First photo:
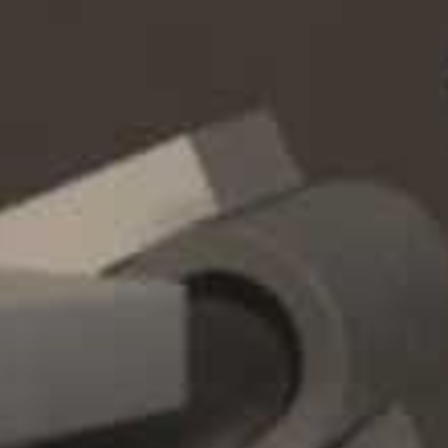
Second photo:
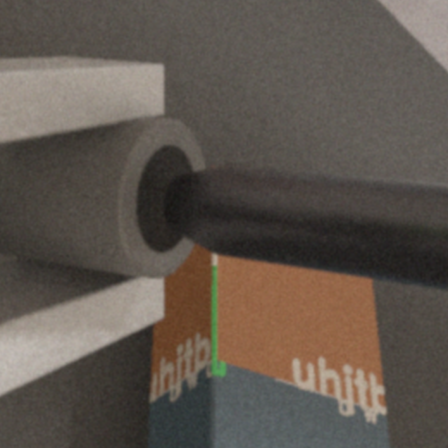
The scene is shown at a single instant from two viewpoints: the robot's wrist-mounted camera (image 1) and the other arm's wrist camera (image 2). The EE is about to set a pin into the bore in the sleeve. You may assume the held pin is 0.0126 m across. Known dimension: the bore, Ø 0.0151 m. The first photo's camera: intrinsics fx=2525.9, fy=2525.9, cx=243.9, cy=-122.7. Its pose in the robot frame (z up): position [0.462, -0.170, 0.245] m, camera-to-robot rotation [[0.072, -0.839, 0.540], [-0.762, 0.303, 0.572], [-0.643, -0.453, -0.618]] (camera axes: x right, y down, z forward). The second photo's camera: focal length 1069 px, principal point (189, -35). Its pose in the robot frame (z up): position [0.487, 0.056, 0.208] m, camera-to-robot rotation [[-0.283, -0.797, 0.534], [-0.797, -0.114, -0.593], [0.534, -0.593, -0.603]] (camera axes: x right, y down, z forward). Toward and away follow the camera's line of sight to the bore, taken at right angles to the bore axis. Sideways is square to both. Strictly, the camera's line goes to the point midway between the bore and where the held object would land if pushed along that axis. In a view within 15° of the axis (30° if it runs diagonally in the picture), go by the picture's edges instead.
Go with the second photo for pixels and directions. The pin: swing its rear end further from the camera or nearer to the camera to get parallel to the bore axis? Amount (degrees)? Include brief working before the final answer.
If it were straight, the pin would be seen about 57° from end-on
It's seen about 57° from end-on
Its rear end leans 57 - 57 = 0°
Answer: 0 degrees
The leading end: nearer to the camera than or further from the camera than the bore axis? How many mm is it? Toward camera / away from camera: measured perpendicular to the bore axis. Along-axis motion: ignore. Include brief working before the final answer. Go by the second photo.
The second photo: leading end at (179, 203), bore at (167, 198)
The first photo: leading end at (240, 362), bore at (217, 359)
Let g be the gap along the axis, d the offset away from the second photo's camera, and s the offset downward in the second photo
s ≈ 0.5 mm
In the second photo it looks 1.8 mm out along the axis: 0.84 g + 0.55 d = 1.8
In the first photo it looks -1.6 mm out along the axis: 0.32 g - 0.9 d + 0.28 s = -1.6
Solving: g = 0.7 mm, d = 2.2 mm
Answer: Further, 2.2 mm
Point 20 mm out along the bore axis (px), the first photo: (142, 398)
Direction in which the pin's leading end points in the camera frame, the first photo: [0.28, 0.03, 0.96]
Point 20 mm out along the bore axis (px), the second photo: (293, 213)
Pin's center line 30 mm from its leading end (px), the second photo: (376, 227)
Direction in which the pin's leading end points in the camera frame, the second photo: [-0.84, 0.02, 0.54]
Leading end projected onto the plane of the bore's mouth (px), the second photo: (175, 202)
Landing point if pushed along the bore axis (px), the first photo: (243, 361)
